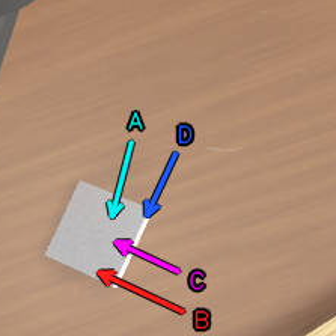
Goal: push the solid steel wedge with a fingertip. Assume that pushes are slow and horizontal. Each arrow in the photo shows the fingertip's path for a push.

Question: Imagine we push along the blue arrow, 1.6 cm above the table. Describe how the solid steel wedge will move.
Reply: It slides, and turns clockwise by about 10° (seen from above).
